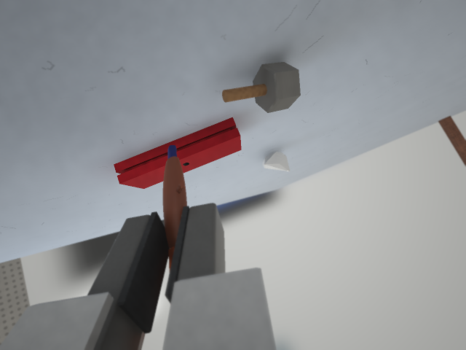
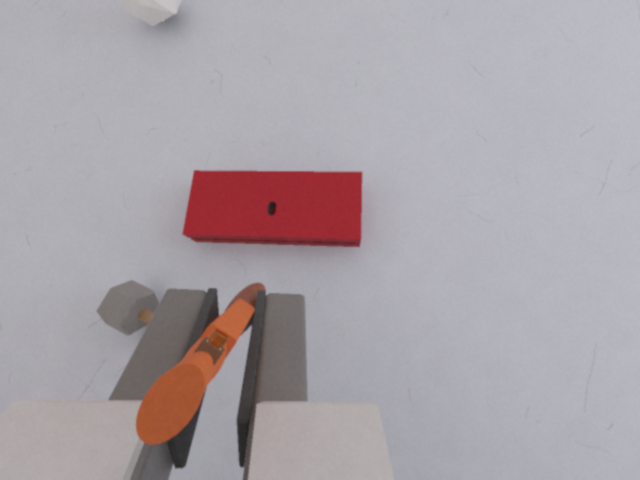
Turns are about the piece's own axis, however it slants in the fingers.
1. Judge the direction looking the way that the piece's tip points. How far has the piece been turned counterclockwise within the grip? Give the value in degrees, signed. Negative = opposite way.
-31

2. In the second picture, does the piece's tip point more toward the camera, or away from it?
Away

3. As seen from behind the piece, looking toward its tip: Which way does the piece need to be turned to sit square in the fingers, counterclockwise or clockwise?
Counterclockwise

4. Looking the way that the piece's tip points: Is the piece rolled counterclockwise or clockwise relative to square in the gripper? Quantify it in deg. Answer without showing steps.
31 deg clockwise

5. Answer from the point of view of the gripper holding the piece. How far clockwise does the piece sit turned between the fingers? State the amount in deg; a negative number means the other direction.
31
